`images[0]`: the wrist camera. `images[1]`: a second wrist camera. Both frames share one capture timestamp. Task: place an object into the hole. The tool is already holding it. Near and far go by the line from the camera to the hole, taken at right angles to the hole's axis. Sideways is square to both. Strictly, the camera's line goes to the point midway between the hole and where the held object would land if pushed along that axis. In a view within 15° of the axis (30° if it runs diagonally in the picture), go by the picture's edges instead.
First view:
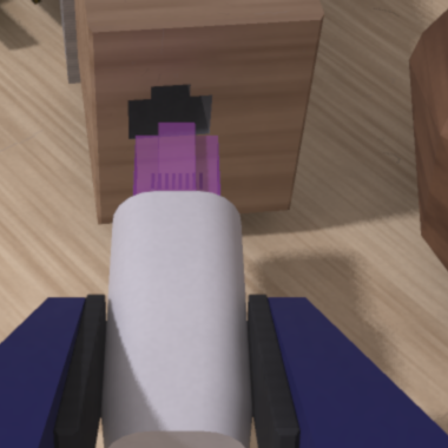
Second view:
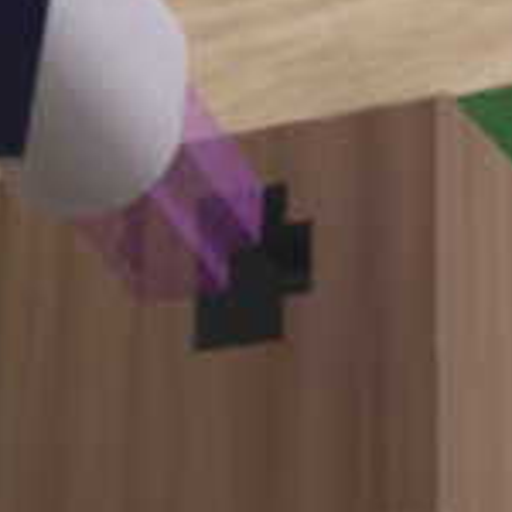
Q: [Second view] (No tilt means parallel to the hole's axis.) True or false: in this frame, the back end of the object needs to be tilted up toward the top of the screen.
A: False

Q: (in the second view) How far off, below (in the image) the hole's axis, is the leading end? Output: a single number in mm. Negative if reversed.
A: 0.0
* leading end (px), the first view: (176, 153)
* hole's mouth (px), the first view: (169, 117)
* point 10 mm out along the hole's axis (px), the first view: (178, 164)
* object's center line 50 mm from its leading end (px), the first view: (176, 440)
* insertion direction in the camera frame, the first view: [-0.13, -0.80, 0.58]
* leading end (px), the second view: (189, 228)
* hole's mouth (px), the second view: (239, 267)
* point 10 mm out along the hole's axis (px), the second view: (174, 214)
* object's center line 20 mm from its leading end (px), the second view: (70, 73)
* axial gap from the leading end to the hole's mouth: 7.7 mm
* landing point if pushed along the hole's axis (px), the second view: (238, 268)
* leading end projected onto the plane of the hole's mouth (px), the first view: (170, 117)

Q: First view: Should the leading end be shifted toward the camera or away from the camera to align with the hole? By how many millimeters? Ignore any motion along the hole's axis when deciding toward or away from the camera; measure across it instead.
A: 0.0 mm
